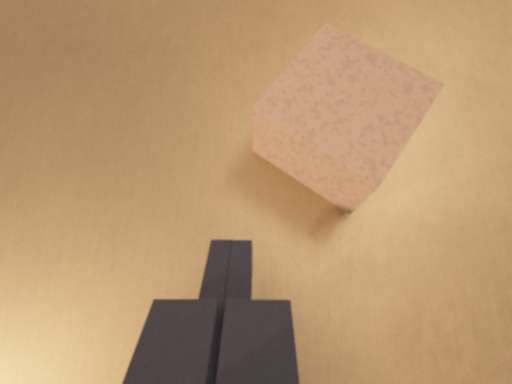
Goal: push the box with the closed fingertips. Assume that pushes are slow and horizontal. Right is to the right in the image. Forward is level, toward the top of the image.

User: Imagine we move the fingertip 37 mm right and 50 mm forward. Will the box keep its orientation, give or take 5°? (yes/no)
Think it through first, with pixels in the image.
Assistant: The push goes from (232, 253) to (321, 136).
In the image, it goes mostly up.
The center of mass is at (338, 121). Projected to the push's height, it's at (345, 104).
The push's line passes through the center of mass.
Pushing up, through the center of mass, slides it with almost no turn.
Answer: yes
